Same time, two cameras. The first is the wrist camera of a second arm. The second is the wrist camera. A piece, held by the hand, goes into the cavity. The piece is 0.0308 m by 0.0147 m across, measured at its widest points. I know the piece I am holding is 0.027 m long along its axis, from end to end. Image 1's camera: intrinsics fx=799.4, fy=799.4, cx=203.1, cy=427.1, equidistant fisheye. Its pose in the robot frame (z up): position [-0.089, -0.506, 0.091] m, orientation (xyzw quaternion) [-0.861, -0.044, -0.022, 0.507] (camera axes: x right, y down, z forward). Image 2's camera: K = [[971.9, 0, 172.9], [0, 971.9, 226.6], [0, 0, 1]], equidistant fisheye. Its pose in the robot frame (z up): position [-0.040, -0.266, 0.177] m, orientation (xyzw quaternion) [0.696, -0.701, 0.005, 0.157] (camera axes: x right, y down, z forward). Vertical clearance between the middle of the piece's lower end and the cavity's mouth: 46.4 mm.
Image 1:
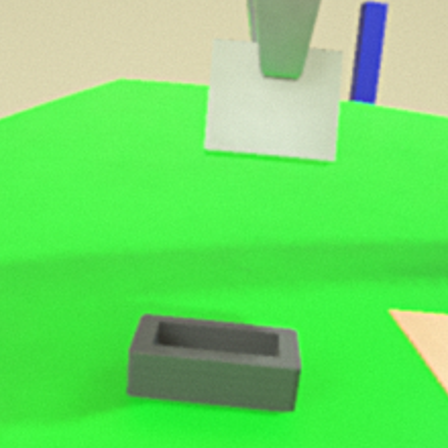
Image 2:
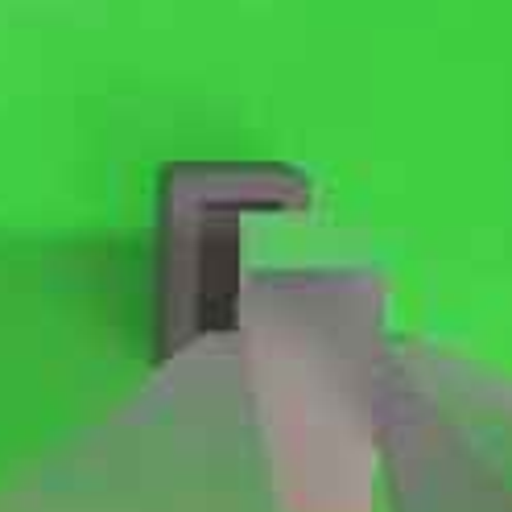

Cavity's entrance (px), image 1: (217, 338)
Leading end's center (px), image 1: (267, 157)
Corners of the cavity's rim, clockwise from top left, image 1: (159, 321), (278, 333), (280, 357), (152, 344)
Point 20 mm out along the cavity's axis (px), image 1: (224, 264)
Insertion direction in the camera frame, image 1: [-0.08, 0.87, 0.48]
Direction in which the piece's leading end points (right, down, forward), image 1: [-0.08, 0.97, 0.24]
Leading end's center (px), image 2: (292, 324)
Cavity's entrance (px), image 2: (238, 286)
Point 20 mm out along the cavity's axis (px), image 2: (273, 318)
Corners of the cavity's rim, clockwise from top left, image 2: (200, 201), (283, 200), (274, 364), (194, 369)
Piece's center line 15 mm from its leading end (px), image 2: (302, 364)
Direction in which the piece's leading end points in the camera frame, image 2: [0.04, -0.23, 0.97]
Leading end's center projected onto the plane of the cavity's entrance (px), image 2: (204, 245)
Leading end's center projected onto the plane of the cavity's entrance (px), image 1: (248, 332)
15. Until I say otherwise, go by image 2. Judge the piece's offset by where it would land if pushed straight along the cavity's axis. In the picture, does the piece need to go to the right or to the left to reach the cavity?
It needs to go to the right.
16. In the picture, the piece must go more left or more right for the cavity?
More right
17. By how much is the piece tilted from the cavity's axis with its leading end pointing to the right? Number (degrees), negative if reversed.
15
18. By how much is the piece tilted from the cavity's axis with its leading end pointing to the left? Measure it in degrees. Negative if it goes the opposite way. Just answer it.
-15
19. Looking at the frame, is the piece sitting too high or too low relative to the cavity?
Too high
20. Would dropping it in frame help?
Yes
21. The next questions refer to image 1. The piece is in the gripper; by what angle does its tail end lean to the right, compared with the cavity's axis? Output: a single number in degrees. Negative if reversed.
-1
